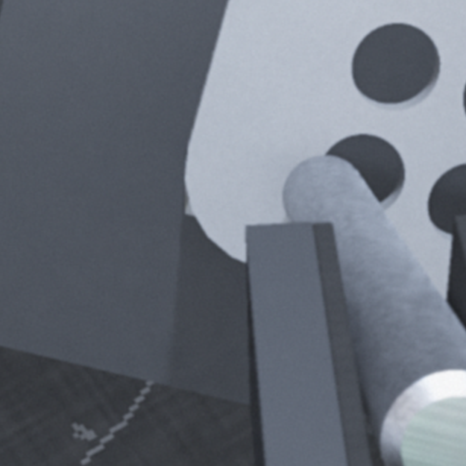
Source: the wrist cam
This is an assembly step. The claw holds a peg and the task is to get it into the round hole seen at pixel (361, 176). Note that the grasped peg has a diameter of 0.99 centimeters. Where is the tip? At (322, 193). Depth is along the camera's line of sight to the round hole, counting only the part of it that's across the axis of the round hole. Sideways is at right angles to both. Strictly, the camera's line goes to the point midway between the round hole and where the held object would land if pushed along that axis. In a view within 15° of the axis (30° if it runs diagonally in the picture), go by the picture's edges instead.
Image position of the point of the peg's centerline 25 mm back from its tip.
(352, 250)

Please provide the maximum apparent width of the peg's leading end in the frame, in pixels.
63

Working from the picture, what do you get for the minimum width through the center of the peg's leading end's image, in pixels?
60

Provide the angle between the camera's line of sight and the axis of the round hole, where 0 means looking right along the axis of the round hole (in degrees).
18

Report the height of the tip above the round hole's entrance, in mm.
2.1

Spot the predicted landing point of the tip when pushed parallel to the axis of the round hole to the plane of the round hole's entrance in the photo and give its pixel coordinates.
(320, 188)

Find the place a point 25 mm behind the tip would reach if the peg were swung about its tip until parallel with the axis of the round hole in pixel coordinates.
(346, 266)

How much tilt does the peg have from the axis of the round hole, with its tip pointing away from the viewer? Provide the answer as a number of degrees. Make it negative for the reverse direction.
3

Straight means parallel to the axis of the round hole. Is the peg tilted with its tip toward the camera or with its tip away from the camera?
It's tilted 3° with its tip away from the camera.

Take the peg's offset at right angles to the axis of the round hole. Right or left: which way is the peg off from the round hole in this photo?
It's off to the left.

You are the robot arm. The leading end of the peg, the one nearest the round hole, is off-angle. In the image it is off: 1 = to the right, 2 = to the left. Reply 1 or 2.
2

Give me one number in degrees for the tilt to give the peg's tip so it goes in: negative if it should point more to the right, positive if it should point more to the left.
-3°

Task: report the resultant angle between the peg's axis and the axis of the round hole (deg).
4
